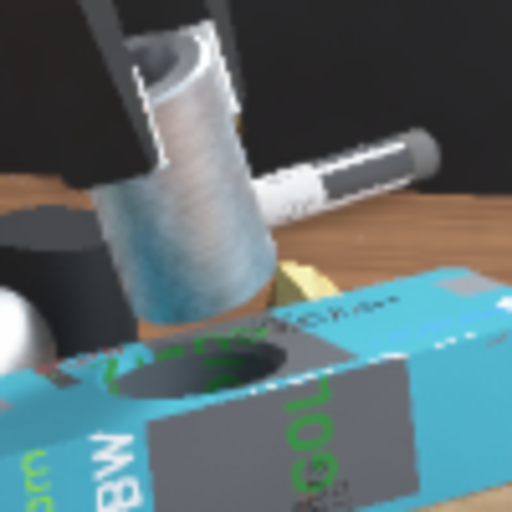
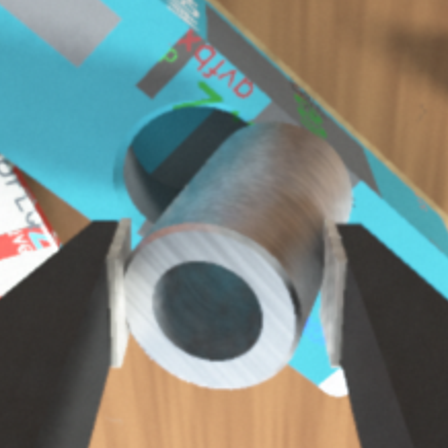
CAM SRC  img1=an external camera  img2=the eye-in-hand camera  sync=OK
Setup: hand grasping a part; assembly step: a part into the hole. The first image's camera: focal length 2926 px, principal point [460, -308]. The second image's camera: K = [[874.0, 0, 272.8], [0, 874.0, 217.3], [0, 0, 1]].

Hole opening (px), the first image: [192, 367]
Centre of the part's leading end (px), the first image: [203, 278]
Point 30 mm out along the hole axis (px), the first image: [175, 207]
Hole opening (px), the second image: [198, 178]
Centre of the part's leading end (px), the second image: [279, 192]
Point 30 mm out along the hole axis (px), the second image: [199, 256]
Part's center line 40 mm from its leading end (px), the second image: [218, 293]
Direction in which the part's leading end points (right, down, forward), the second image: [0.24, -0.42, 0.87]
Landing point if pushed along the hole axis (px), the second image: [274, 164]
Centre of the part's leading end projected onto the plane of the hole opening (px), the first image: [209, 341]
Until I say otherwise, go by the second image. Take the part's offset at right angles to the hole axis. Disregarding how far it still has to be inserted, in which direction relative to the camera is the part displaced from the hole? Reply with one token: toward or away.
toward
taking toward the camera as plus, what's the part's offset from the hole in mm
+1.8 mm
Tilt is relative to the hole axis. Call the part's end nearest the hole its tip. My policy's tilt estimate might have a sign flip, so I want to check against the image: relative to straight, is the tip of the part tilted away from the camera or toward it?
The tip is tilted away from the camera.
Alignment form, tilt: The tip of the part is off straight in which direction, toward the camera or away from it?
The tip is off straight by 6° away from the camera.
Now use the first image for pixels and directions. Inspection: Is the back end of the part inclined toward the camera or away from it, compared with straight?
The back end is inclined 16° toward the camera.
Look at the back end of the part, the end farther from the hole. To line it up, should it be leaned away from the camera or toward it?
Away
